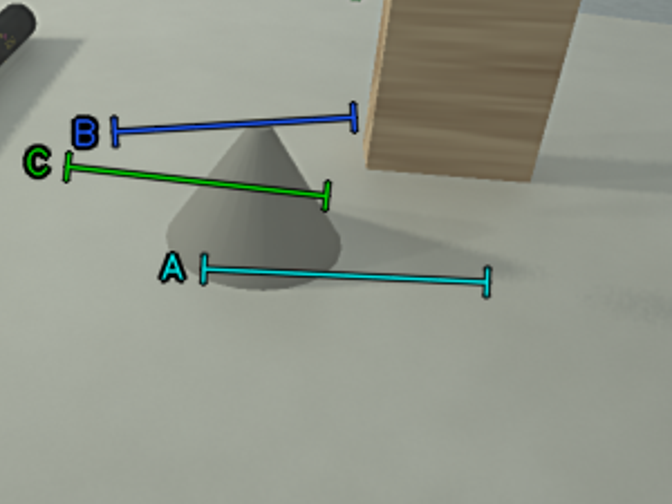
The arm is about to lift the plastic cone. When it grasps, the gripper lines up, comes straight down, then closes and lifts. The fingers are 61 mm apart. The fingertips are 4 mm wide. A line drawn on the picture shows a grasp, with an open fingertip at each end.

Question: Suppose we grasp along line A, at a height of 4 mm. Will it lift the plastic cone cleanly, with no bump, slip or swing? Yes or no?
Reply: No
